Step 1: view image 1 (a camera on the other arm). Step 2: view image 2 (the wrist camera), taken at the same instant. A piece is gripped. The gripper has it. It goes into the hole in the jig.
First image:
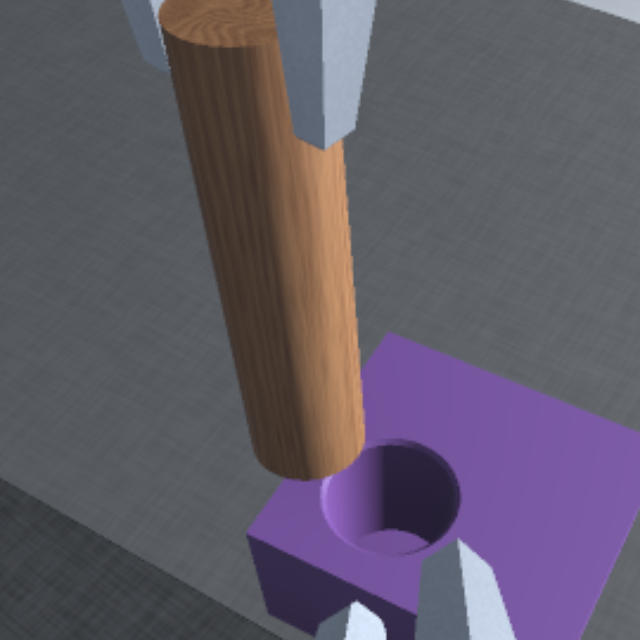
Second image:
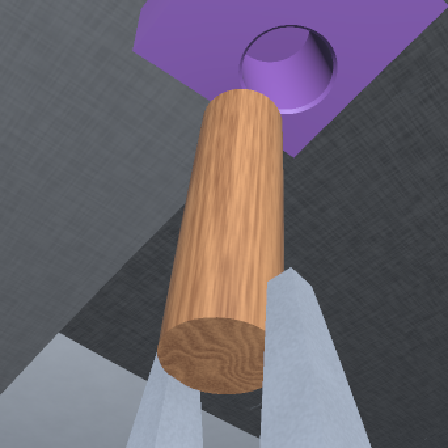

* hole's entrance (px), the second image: [288, 71]
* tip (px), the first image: [308, 437]
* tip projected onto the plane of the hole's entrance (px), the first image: [310, 452]
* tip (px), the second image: [242, 124]
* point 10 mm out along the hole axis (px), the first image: [390, 468]
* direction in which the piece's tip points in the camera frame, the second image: [0.06, -0.70, 0.71]
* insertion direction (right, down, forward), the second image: [-0.07, -0.70, 0.72]
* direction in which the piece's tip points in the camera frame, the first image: [0.02, 0.62, 0.79]
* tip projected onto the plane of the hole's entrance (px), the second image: [240, 115]
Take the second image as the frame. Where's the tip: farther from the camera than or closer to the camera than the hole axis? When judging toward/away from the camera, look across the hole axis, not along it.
farther
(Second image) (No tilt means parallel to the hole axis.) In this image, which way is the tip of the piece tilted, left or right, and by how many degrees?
Right, 7.5 degrees
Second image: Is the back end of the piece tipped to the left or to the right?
left
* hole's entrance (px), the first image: [390, 494]
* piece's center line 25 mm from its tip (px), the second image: [237, 171]
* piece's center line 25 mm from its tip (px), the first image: [295, 347]
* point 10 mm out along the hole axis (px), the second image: [294, 85]
